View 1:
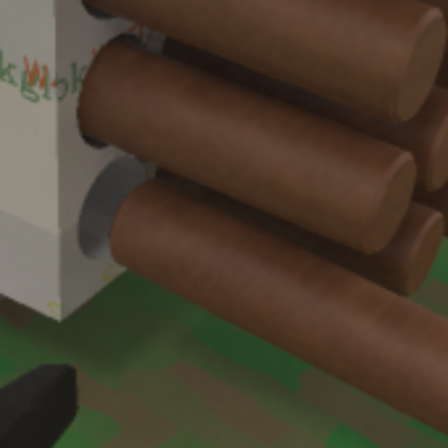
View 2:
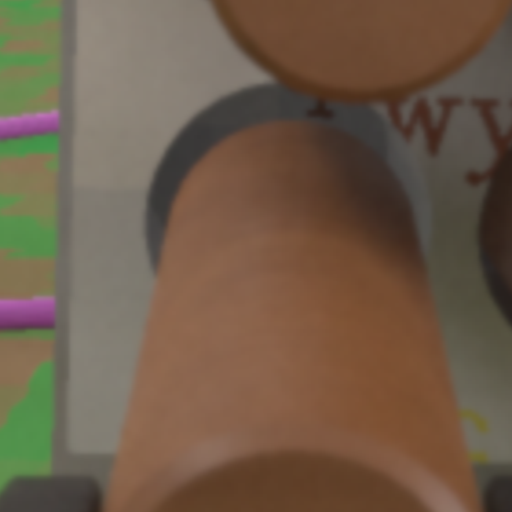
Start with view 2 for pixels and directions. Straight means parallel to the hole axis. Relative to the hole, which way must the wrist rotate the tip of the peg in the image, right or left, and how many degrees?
Left, 3 degrees
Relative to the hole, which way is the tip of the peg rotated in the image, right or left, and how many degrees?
Right, 3 degrees
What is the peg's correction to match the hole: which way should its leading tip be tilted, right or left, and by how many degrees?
Left, 3 degrees
